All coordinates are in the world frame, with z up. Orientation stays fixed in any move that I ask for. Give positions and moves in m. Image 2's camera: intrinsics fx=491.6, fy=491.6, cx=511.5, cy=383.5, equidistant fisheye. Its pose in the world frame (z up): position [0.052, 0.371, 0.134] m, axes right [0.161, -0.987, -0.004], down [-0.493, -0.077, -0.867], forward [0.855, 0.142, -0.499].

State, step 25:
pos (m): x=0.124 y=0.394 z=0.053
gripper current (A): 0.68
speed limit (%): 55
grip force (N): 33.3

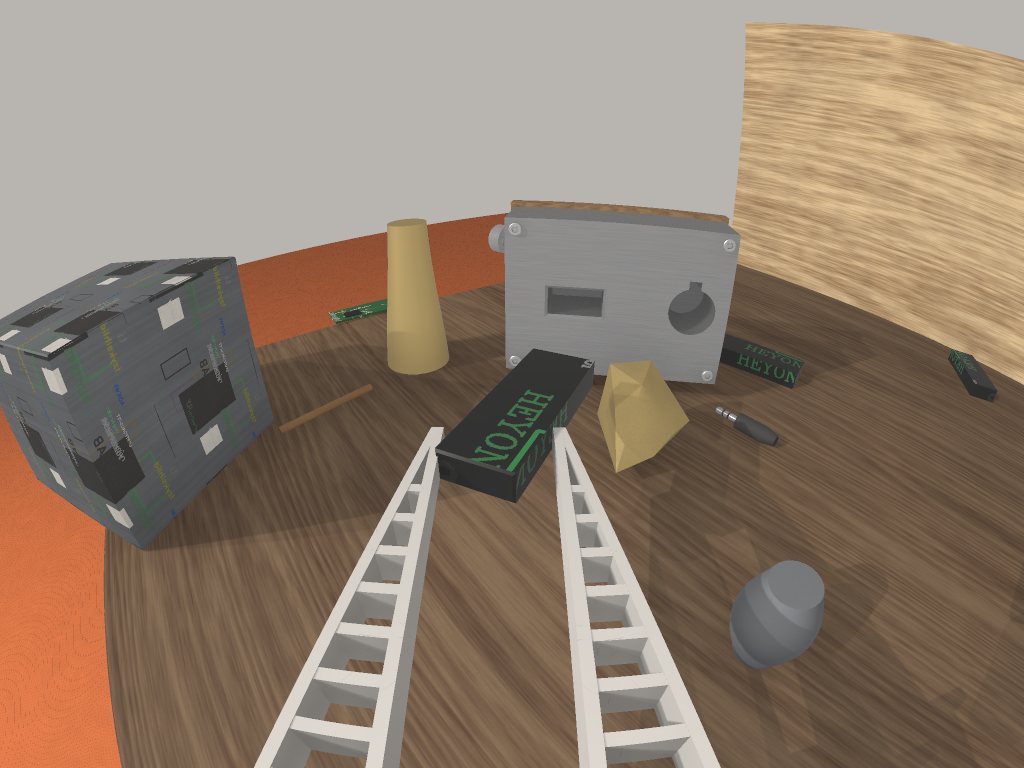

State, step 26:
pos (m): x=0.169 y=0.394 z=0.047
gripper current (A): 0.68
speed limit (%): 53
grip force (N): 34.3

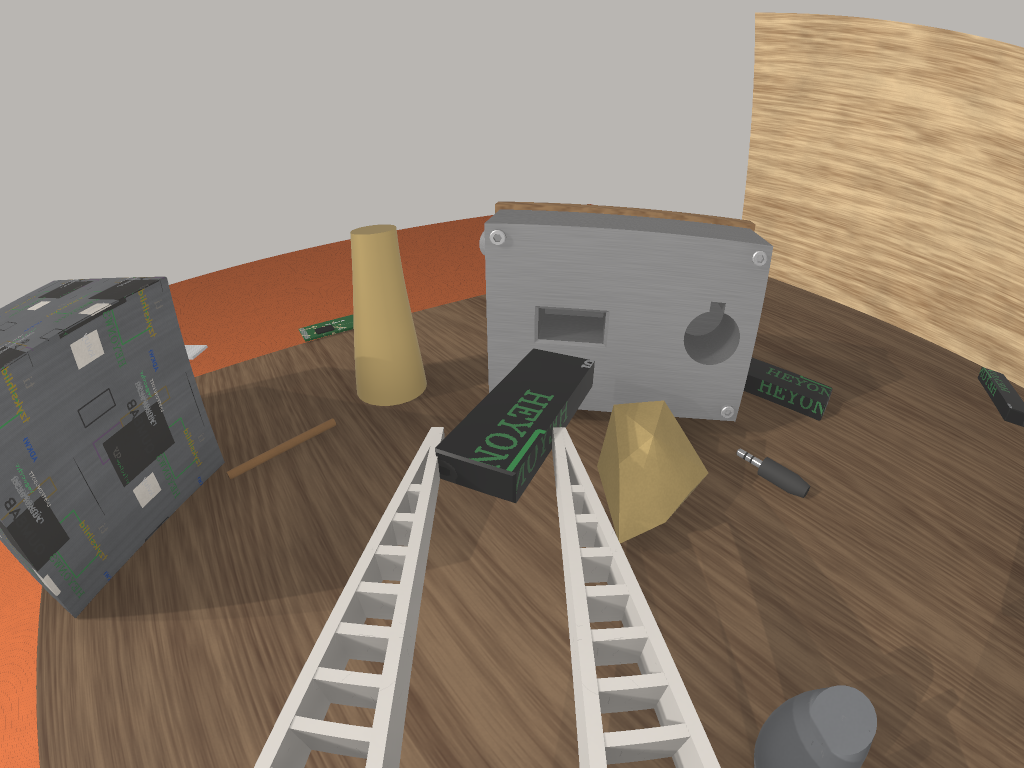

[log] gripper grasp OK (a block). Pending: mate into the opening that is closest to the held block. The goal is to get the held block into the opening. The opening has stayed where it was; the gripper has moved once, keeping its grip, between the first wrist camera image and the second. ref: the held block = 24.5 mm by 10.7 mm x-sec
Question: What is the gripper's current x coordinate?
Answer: 0.169
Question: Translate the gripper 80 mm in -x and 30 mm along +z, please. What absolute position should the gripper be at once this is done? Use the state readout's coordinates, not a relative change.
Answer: x=0.089 y=0.394 z=0.077
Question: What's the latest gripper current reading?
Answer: 0.68 A
